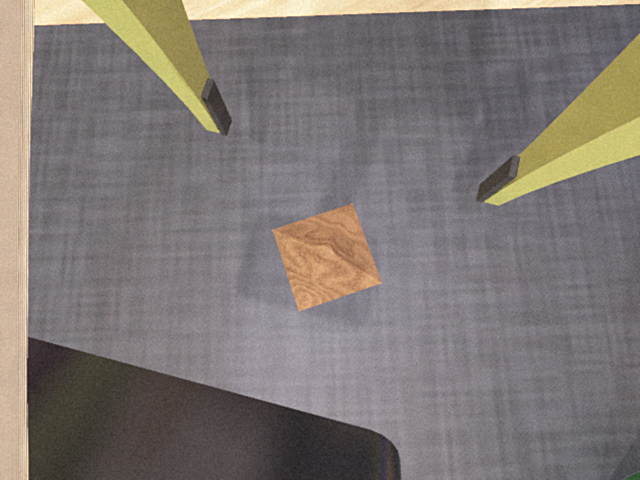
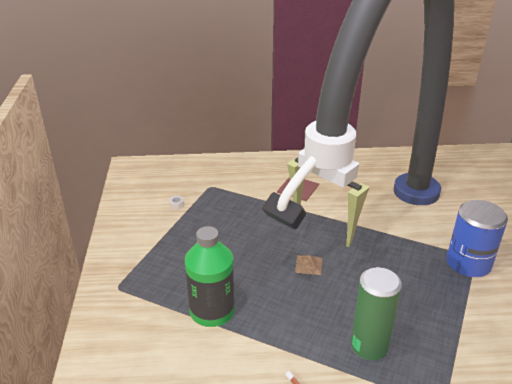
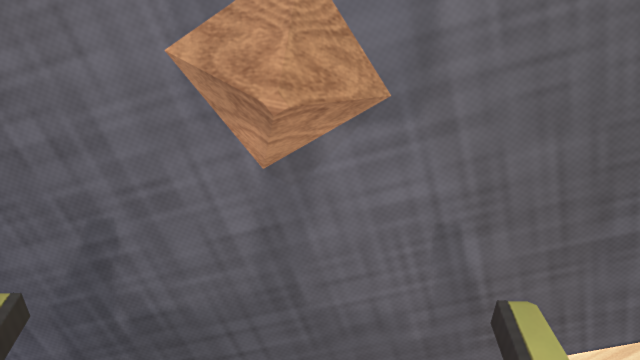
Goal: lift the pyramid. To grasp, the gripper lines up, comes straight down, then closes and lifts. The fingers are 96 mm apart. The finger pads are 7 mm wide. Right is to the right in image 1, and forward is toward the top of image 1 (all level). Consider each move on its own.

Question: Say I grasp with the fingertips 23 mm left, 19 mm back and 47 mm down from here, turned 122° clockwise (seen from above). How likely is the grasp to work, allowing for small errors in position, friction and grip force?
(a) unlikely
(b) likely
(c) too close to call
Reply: a

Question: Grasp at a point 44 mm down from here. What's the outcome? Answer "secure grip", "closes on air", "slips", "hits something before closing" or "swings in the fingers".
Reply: closes on air
